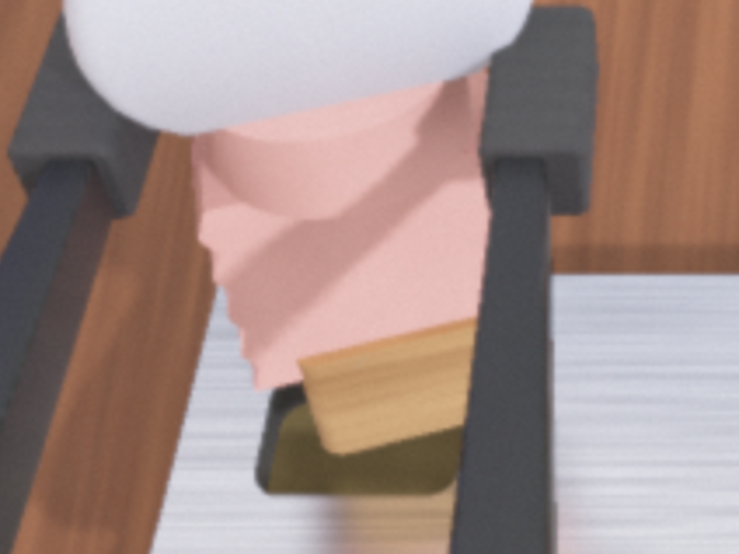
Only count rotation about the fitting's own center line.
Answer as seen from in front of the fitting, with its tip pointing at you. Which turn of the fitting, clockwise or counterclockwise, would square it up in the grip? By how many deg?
Counterclockwise, 16°
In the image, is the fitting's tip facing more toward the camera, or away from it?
Away
